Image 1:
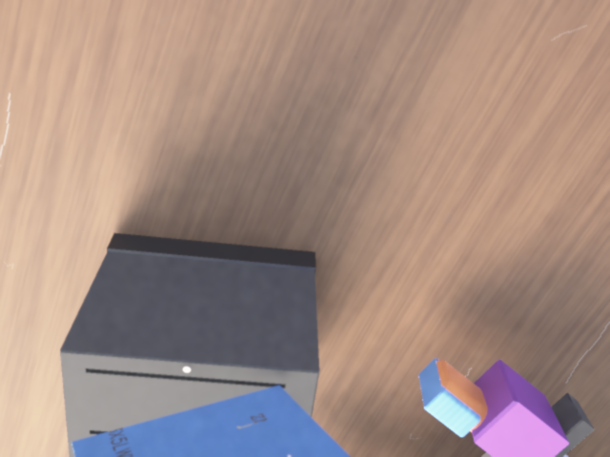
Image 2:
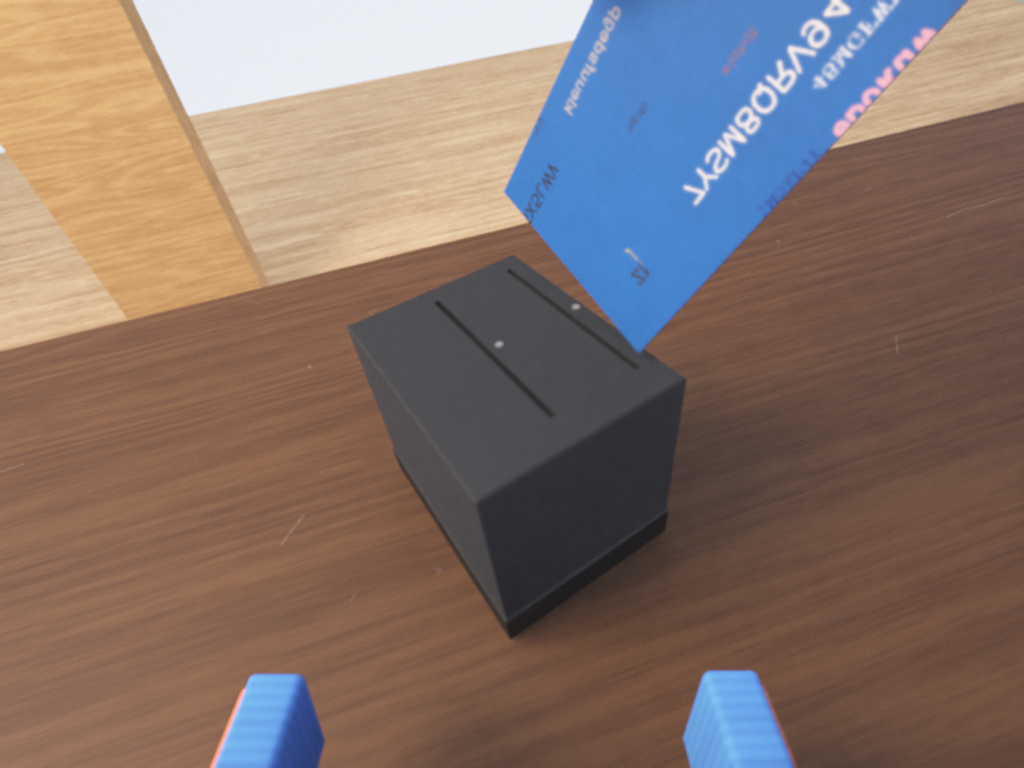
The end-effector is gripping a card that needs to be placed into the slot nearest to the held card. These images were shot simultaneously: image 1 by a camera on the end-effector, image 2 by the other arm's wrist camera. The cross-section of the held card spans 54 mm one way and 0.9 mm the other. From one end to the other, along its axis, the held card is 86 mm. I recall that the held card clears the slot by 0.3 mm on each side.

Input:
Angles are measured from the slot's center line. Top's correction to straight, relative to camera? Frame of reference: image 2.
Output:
8° away from the camera.

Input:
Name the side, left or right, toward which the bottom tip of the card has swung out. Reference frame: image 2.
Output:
left

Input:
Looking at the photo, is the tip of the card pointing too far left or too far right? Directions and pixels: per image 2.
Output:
It's pointing too far left.

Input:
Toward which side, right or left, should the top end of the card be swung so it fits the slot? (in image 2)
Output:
left

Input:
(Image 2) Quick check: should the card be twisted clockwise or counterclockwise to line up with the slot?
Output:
clockwise

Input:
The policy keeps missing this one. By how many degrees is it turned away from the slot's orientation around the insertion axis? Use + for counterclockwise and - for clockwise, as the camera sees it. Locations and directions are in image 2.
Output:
6°

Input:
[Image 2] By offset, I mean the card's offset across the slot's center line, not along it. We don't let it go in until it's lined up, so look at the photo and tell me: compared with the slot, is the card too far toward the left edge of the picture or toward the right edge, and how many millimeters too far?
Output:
Toward the right edge, 1.2 mm

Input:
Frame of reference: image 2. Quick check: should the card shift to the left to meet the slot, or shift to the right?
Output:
It should shift to the left.
